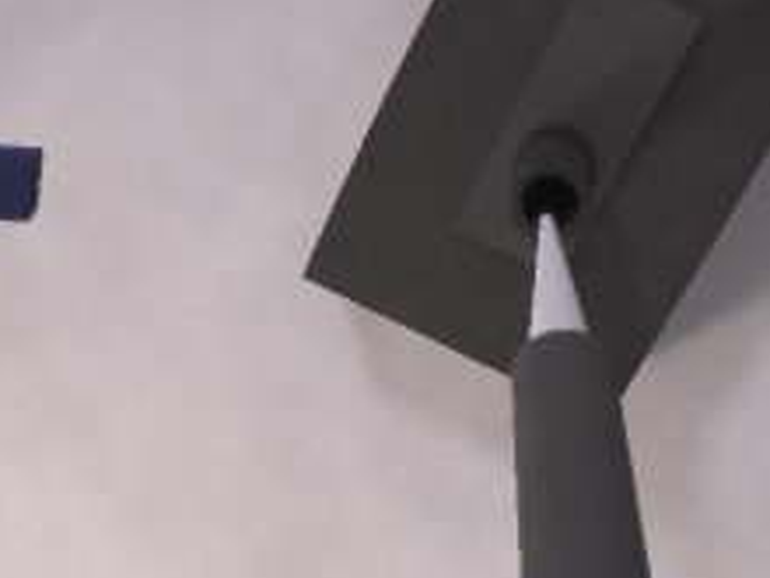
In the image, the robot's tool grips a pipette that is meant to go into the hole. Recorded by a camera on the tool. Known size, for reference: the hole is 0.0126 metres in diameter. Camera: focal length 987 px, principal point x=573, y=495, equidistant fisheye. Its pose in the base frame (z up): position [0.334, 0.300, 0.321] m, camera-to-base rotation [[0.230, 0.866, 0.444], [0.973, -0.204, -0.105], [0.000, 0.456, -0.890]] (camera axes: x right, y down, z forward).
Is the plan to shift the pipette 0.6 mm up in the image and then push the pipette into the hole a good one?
No. That move goes the wrong way. Tilt the pipette's back end 4.2° left and 17.4° up in the image, pivoting on its tip. Move the pipette 0.6 mm down in the image. Then push it straight in.
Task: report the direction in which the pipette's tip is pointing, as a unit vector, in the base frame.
[-0.31, 0.00, -0.95]
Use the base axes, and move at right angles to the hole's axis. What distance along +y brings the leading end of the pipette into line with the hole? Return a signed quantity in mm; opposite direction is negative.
0.1
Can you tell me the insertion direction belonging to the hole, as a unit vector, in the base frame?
[0.00, 0.00, -1.00]
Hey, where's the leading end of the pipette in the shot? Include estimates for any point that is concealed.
x=546, y=219
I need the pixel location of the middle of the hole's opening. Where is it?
x=550, y=203
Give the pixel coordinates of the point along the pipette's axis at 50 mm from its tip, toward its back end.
x=563, y=374
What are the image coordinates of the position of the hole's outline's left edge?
x=521, y=203
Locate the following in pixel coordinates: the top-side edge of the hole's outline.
x=550, y=175
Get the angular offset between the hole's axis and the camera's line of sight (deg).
10.3°
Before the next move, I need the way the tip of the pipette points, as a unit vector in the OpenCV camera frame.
[-0.07, -0.70, 0.71]
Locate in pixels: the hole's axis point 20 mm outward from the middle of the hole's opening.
x=548, y=221
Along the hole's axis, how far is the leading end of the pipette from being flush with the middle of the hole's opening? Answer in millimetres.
Unclear from nearly end-on: probably 8 to 30 mm. A side view would settle it.
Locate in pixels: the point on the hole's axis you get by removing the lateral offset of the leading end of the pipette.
x=547, y=222
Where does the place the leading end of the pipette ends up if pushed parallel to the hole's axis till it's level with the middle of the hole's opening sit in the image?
x=549, y=200
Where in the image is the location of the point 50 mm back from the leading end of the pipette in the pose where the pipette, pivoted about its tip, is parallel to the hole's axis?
x=537, y=284
